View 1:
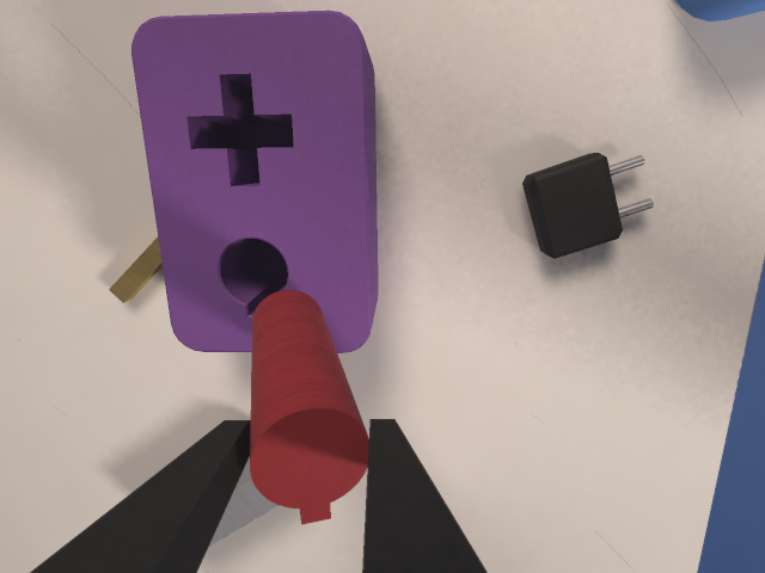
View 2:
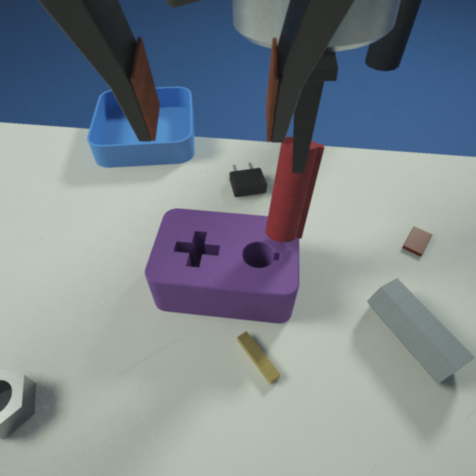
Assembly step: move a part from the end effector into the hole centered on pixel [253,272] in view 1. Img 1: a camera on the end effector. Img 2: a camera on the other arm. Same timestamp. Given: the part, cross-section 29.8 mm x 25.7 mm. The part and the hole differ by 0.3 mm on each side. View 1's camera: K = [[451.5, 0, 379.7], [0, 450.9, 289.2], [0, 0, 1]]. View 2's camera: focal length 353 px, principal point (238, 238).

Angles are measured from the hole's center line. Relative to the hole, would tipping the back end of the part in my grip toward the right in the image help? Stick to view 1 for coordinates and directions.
No

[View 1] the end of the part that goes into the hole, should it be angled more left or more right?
right

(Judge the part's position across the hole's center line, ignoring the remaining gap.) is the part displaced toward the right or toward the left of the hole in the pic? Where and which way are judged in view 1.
toward the right

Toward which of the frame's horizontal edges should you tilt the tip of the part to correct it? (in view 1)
Toward the bottom edge

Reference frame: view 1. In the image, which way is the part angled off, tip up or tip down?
Tip up

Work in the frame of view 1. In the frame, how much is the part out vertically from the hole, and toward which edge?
16.1 mm, toward the bottom edge

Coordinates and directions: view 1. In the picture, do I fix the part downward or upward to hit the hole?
Fix it upward in the picture.

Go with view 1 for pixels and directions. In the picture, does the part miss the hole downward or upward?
It misses downward in the picture.
